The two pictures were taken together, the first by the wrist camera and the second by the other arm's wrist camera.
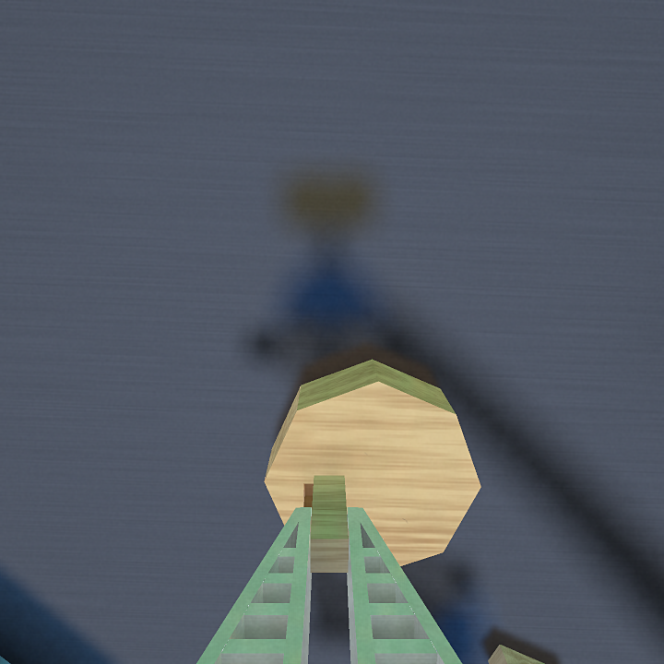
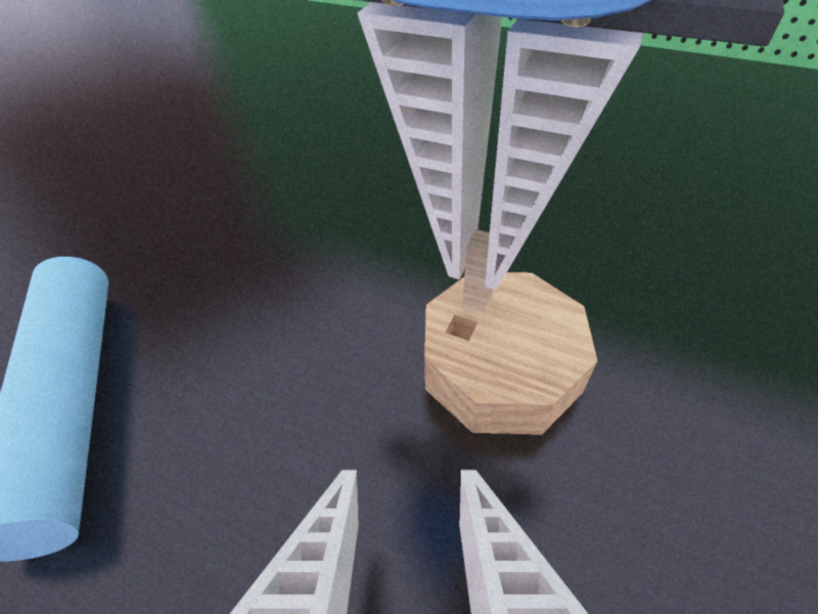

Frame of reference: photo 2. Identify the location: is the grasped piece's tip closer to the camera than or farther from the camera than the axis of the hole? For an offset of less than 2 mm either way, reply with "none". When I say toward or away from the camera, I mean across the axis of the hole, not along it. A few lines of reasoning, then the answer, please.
Photo 2: tip at (476, 303), hole at (461, 327)
Photo 1: tip at (329, 489), hole at (319, 498)
Let g be the gap along the axis, d the offset away from photo 2's camera, and s the offset to the right in photo 2
s ≈ 4.8 mm
In photo 2 it looks 9.2 mm out along the axis: 0.62 g + 0.79 d - 0.02 s = 9.2
In photo 1 it looks -2.4 mm out along the axis: 0.53 g - 0.81 d - 0.25 s = -2.4
Solving: g = 7.1 mm, d = 6.2 mm
Final answer: Farther

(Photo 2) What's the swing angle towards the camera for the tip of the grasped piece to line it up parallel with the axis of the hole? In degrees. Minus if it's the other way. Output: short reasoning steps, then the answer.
If it were straight, the grasped piece would be seen about 41° from end-on
It's seen about 43° from end-on
Its rear end leans 43 - 41 = 2° farther from the camera, so its tip points closer to the camera
Final answer: -2

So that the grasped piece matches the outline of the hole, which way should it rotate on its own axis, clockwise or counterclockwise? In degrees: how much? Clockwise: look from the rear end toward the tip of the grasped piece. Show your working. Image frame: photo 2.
Across its tip, its midline runs from (465, 300) to (488, 306)
Matched to the hole, that would run from (465, 300) to (487, 307)
So it's rolled about 2° counterclockwise
Final answer: Clockwise, 2 degrees
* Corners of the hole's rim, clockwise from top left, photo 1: (303, 483), (335, 484), (334, 512), (303, 511)
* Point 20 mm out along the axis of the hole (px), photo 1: (317, 539)
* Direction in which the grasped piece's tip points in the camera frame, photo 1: [0.00, -0.21, 0.98]
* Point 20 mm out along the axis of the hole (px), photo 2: (464, 291)
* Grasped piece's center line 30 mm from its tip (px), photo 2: (484, 240)
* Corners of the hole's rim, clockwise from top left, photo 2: (454, 314), (478, 322), (469, 341), (444, 332)
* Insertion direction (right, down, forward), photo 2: [0.04, 0.65, 0.76]
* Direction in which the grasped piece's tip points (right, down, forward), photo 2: [0.02, 0.68, 0.74]
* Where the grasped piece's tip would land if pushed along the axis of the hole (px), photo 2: (475, 315)
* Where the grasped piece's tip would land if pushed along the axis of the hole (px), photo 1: (329, 476)

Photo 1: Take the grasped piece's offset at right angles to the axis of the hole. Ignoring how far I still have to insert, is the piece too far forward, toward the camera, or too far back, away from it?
It's too far forward.
